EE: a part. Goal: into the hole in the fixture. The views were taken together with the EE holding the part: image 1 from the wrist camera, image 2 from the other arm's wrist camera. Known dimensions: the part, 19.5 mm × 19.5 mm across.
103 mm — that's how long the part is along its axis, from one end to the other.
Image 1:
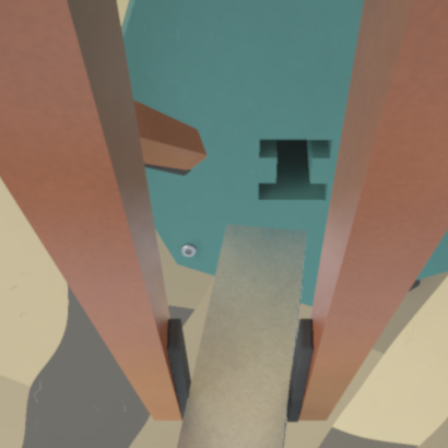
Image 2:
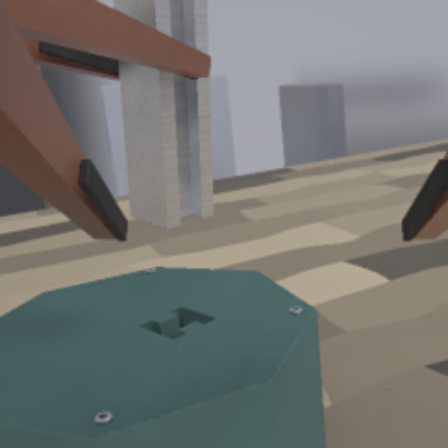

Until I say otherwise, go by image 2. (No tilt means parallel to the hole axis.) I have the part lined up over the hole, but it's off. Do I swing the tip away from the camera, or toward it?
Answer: Toward the camera.
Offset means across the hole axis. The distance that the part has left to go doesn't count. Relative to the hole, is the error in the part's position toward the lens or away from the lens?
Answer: Toward the lens
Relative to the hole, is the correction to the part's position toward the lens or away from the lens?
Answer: Away from the lens
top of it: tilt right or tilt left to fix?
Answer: left
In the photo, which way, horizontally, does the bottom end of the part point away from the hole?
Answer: Left
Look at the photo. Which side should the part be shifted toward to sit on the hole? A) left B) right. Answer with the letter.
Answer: A
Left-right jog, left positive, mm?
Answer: 3 mm
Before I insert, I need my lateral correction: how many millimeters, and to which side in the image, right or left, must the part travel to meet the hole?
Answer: 3 mm, left
